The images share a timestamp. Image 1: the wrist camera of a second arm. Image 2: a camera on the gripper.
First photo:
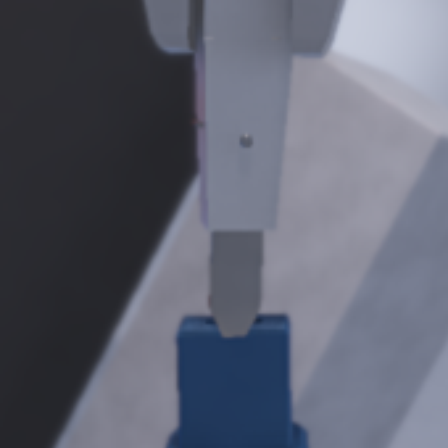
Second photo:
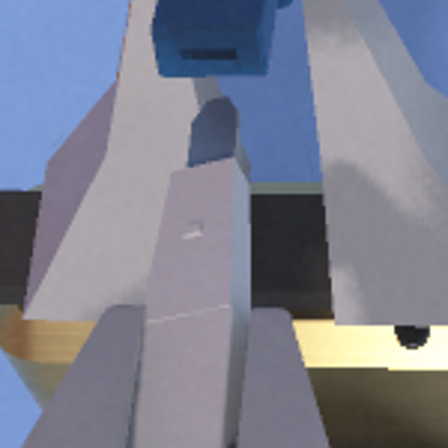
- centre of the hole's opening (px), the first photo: [234, 321]
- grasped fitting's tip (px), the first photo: [233, 336]
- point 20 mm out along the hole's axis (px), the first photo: [228, 102]
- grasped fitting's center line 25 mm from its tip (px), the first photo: [243, 49]
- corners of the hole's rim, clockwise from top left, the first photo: [206, 320], [262, 319], [261, 323], [205, 324]
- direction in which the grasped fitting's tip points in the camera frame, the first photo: [-0.05, 0.99, 0.13]
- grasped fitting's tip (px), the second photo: [218, 99]
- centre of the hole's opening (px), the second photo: [208, 54]
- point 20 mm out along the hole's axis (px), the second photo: [176, 221]
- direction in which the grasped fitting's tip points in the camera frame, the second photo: [-0.01, -0.60, 0.80]
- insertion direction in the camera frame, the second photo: [0.05, -0.59, 0.81]
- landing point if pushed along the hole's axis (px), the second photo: [218, 97]
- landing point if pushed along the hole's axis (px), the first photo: [234, 338]
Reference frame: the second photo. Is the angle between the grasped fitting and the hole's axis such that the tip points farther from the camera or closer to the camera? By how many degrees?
0°
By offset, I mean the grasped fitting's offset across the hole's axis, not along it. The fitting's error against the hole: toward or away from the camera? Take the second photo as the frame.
Away
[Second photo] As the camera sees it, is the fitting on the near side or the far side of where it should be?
the far side
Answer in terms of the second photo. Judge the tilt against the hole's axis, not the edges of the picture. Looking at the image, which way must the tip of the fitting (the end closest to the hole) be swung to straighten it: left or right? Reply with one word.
right
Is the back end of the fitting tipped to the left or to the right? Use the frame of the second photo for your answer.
right
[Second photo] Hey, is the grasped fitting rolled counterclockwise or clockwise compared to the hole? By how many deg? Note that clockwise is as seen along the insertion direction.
counterclockwise, 14°
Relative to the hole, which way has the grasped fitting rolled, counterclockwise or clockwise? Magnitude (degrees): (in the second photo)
counterclockwise, 14°
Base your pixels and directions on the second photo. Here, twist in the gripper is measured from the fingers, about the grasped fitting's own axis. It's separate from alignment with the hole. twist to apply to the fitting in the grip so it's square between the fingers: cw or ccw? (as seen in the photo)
cw
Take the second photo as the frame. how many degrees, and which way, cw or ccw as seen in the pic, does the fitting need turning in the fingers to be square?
19° cw
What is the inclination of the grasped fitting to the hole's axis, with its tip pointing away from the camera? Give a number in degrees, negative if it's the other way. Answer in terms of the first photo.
+1
